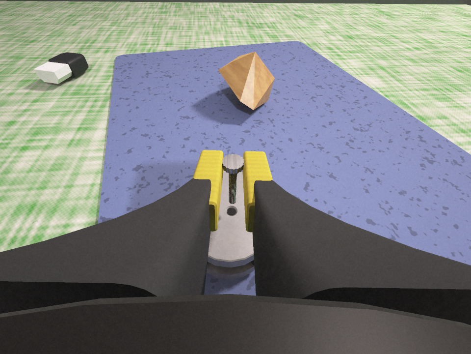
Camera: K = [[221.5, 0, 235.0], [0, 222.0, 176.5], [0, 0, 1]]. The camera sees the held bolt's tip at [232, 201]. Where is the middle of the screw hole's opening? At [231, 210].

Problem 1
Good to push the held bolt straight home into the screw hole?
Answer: Yes. It's lined up and straight, so slide it straight in.
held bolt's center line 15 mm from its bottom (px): [232, 175]
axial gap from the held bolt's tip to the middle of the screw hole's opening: 6.7 mm
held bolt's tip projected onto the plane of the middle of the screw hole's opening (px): [232, 210]
